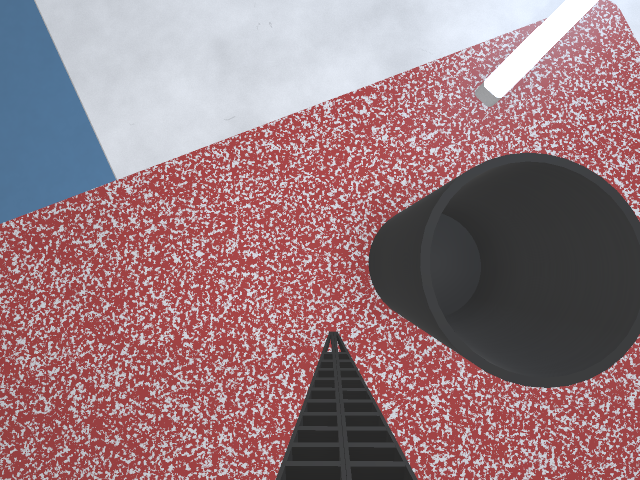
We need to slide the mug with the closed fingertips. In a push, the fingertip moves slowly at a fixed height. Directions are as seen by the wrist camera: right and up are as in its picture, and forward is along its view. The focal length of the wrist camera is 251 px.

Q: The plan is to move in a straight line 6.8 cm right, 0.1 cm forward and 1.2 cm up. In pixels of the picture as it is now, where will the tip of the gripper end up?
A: (431, 315)

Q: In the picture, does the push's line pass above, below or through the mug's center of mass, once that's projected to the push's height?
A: Below it

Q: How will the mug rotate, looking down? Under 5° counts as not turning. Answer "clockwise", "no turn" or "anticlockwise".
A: anticlockwise

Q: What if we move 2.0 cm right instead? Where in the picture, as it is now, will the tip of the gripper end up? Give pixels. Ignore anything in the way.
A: (363, 334)

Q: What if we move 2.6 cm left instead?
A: (296, 334)

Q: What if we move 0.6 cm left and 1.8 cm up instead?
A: (324, 307)
